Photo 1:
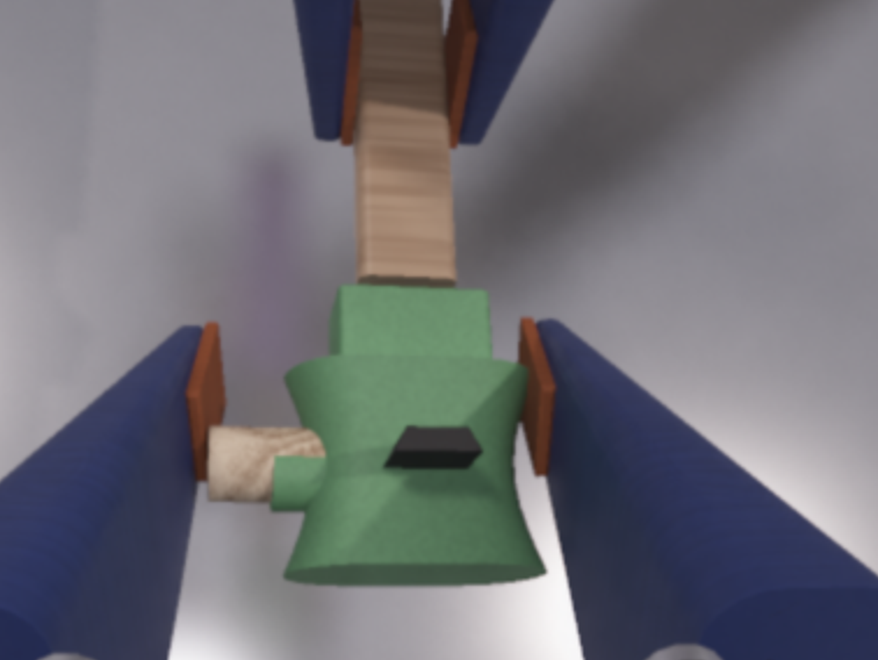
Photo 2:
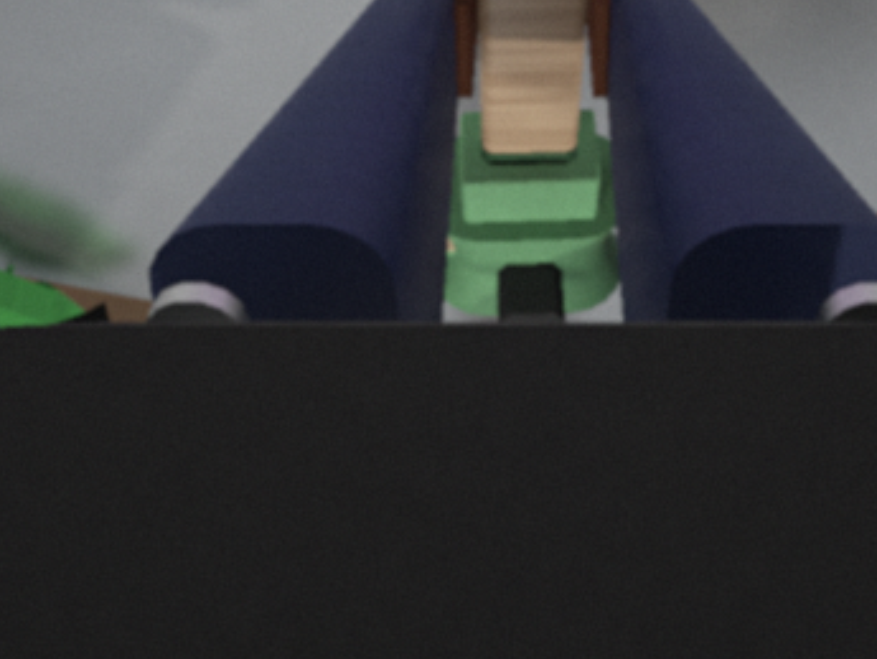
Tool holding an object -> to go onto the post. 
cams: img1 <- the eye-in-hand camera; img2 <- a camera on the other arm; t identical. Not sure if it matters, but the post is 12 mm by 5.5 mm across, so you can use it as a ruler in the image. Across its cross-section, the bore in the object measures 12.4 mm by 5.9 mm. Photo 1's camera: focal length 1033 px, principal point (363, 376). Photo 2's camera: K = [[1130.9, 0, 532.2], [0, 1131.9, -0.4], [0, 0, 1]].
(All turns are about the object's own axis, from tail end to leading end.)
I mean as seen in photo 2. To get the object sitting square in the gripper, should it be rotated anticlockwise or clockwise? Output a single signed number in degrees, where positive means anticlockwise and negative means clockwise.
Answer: -9
